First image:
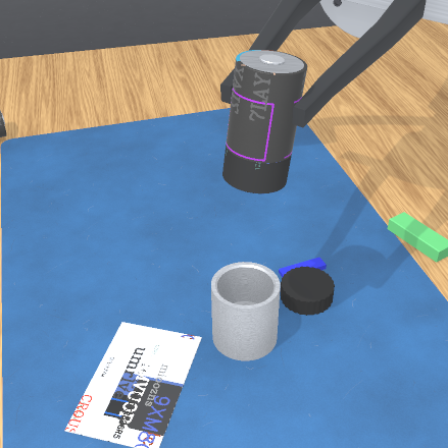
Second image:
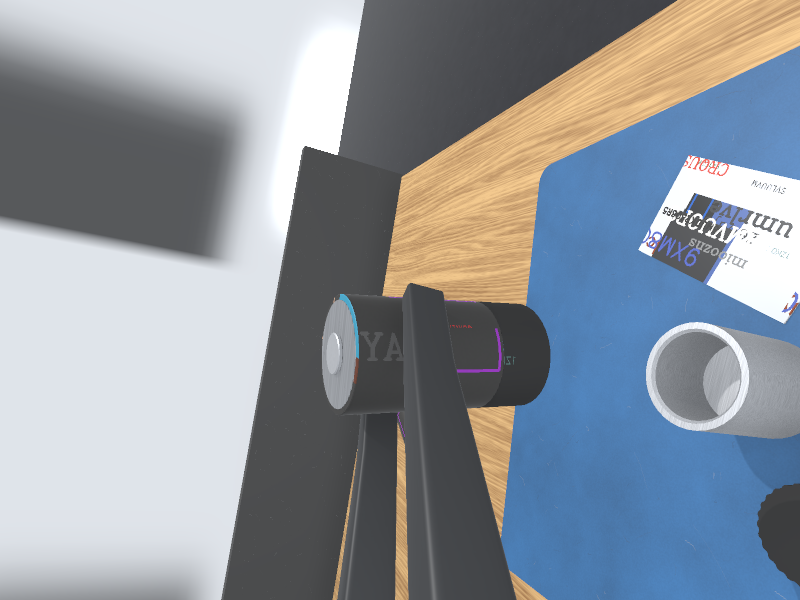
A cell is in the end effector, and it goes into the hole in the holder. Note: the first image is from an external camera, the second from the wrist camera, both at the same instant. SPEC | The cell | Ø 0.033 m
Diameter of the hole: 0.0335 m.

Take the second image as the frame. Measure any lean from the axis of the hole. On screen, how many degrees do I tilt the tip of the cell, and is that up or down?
7°, down

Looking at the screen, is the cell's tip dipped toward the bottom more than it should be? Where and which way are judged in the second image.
No

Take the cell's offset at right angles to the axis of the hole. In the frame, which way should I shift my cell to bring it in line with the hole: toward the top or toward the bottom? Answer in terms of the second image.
top

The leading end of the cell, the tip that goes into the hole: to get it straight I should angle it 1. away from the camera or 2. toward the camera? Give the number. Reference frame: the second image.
2

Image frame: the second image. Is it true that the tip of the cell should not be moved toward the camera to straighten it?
No

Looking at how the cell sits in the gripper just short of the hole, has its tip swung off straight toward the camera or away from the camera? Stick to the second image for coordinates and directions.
Its tip has swung 3° away from the camera.

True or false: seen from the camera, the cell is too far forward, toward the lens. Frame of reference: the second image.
False

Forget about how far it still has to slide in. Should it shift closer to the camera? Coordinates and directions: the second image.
Yes
